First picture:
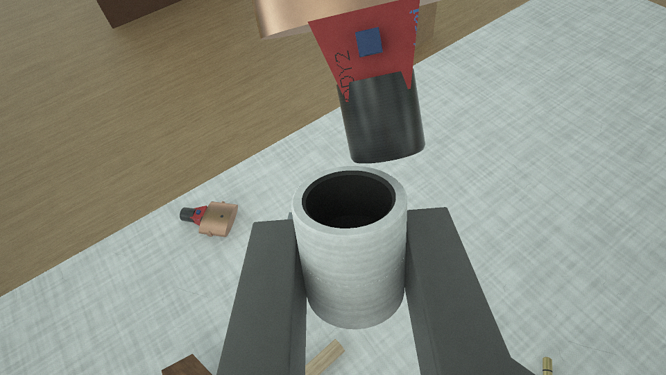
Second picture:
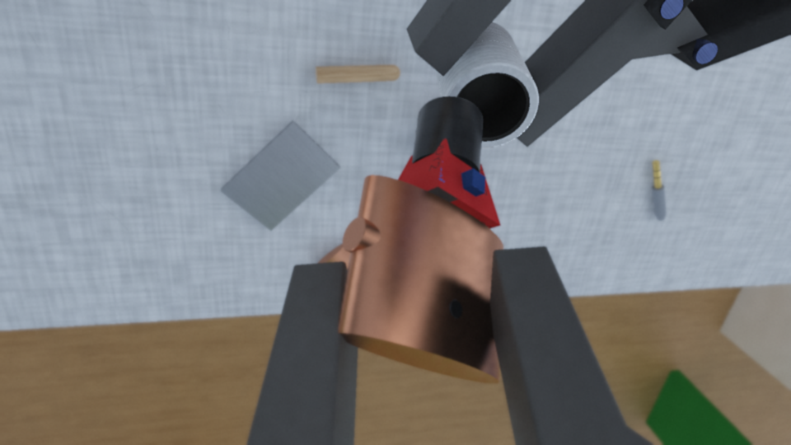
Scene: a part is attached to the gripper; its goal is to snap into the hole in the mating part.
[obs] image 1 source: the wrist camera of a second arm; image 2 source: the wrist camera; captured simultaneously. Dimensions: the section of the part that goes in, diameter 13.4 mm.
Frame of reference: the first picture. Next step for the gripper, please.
Tilt the part's tail end 9 degrees right and 21 degrees to the near side, pivoting on its leading end. Shift the part 7 mm left and 6 mm to the near side. Then push it straight in.
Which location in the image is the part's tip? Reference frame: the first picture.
[388, 153]
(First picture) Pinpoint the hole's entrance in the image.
[348, 196]
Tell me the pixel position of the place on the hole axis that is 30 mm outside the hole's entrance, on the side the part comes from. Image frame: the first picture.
[335, 18]
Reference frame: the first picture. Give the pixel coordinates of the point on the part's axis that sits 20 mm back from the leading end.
[367, 38]
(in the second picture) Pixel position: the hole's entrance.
[491, 108]
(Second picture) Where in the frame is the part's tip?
[450, 117]
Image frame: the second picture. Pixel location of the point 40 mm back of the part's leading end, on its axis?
[431, 302]
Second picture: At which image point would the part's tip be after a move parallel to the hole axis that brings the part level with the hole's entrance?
[448, 105]
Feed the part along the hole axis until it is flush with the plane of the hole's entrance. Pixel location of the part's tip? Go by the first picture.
[388, 175]
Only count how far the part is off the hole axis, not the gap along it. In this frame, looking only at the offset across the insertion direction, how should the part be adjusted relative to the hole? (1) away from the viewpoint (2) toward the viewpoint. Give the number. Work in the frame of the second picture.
1
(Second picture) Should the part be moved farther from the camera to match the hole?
Yes
